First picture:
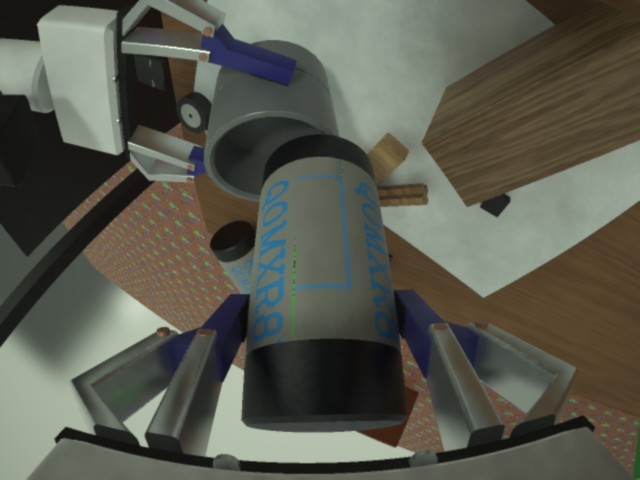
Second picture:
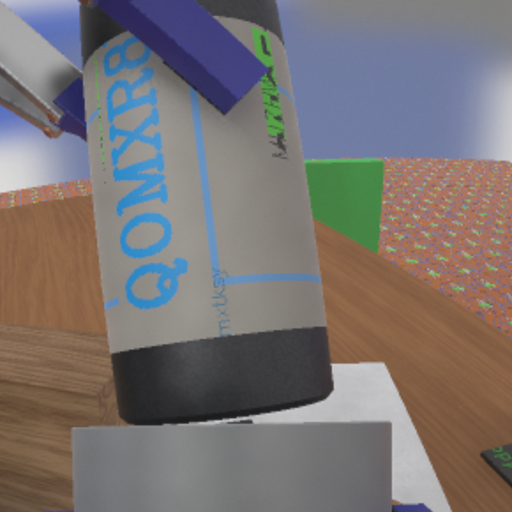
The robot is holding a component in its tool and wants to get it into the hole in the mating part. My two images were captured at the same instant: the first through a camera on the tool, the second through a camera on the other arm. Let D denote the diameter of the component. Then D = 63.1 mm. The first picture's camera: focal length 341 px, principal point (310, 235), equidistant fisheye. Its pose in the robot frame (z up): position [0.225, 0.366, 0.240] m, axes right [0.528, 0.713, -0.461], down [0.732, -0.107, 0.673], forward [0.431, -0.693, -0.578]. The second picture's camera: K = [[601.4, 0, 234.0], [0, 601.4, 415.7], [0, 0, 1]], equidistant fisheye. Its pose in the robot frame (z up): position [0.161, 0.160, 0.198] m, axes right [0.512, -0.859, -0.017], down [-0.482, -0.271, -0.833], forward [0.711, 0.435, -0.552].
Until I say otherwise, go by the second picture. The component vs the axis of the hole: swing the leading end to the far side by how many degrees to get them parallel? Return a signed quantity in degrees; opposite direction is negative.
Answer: -7
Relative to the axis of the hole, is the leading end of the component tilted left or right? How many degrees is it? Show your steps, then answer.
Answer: Leading end at (227, 408)
50 mm back along its center line: (205, 239)
If it were straight, that would be at (224, 243)
The difference has a component of 17.7 px left
At about 3.36 px/mm, that's 17.7 / 3.36 = 5.3 mm
Its tail end leans asin(5.3 / 50) = 6° that way, so its leading end points right
Answer: right, 6°
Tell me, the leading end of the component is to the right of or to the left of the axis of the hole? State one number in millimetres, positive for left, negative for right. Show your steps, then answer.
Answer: Leading end at (227, 408), hole at (231, 424)
Gap along the axis ≈ 4.9 mm
Pushed straight in, it lands at (227, 424)
Its miss has a component of 3.9 px left
Scale that way ≈ 3.7 px/mm
Offset = 3.9 / 3.7 = 1.1 mm
Answer: 1.1
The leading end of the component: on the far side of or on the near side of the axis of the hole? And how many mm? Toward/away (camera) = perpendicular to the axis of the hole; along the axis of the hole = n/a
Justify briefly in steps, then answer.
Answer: The second picture: leading end at (227, 408), hole at (231, 424)
The first picture: leading end at (318, 175), hole at (273, 164)
Let g be the gap along the axis, d the offset away from the second picture's camera, and s the offset to the right in the second picture
s ≈ -1.1 mm
In the second picture it looks 4.8 mm out along the axis: 1.0 g = 4.8
In the first picture it looks 25.7 mm across the axis (right is positive): 0.97 d - 0.26 s = 25.7
Solving: g = 4.8 mm, d = 26.2 mm
Answer: far side, 26.2 mm
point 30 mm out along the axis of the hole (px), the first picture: (274, 208)
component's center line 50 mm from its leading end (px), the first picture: (320, 247)
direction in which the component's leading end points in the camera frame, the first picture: [-0.01, -0.81, 0.59]
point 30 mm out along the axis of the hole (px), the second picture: (229, 305)
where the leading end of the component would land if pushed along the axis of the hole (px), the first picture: (317, 169)
